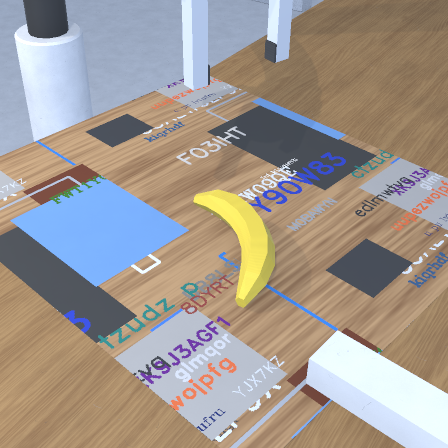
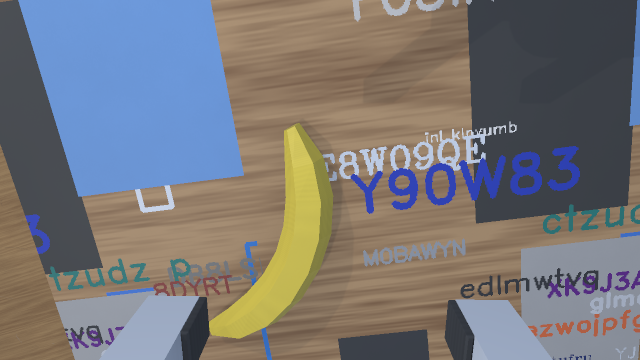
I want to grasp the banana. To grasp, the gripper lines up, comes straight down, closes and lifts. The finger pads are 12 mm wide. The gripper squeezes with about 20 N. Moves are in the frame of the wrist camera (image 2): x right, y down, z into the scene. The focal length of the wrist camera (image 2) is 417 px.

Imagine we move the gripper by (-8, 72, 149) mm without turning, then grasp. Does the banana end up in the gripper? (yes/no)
no

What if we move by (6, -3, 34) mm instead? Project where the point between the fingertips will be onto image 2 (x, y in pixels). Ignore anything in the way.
(341, 276)
